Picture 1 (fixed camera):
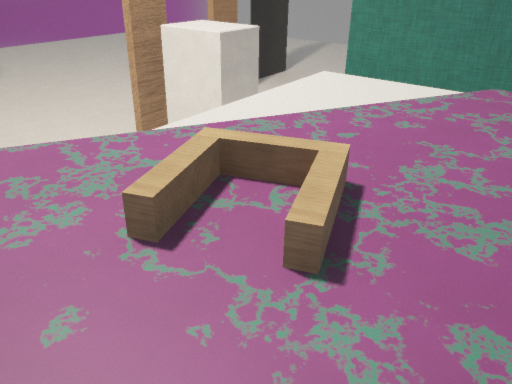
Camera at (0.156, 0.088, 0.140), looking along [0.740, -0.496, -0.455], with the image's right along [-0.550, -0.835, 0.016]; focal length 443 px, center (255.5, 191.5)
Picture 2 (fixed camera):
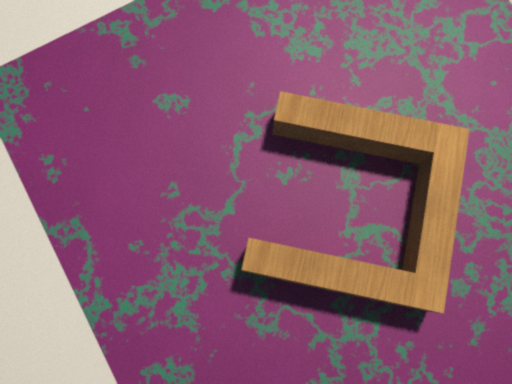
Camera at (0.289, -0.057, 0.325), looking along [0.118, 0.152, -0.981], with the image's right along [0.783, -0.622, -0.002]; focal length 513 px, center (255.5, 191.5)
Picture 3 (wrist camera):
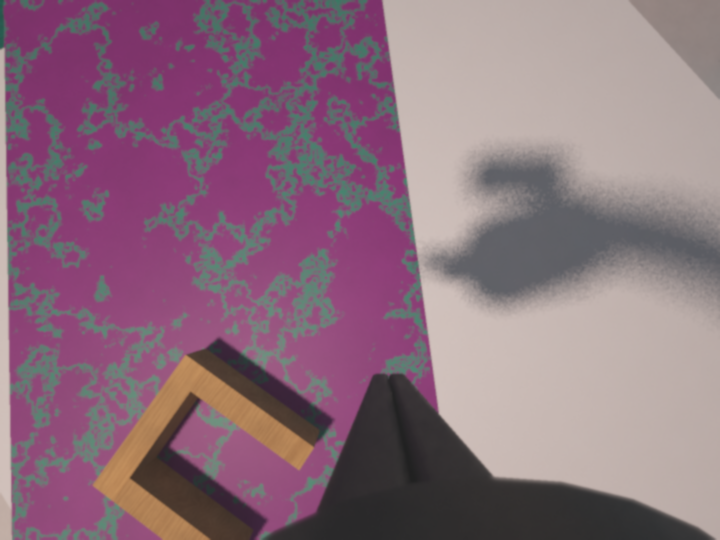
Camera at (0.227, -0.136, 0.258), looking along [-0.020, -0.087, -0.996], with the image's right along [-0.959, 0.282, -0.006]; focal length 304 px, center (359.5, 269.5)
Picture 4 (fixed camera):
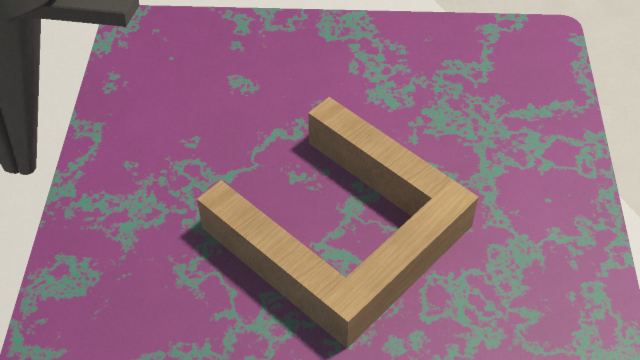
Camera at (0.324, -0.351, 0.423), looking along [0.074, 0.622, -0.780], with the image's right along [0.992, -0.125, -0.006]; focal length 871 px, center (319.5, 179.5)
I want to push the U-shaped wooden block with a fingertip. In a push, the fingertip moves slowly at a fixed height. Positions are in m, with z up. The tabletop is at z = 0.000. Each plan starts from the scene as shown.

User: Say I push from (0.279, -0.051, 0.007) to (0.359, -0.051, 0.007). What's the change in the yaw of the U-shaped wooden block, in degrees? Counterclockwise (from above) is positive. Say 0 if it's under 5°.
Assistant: -21

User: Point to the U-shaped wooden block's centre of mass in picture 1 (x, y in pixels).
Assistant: (255, 178)

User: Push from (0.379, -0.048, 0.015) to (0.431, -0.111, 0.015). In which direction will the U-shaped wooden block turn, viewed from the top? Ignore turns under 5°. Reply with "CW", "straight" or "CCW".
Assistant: CW

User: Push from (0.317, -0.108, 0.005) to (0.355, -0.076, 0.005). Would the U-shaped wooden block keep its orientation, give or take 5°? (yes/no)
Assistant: yes

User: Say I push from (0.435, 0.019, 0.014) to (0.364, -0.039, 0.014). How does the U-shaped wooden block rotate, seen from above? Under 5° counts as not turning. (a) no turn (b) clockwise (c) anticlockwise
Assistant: c

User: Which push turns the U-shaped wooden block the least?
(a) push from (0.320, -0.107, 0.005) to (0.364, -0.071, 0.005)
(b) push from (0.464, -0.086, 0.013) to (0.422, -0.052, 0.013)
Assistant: (a)

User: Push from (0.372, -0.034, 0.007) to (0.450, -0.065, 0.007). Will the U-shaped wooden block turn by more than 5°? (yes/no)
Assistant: yes

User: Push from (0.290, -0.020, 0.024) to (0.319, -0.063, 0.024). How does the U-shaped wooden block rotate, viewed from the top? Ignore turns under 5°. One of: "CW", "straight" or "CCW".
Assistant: CCW
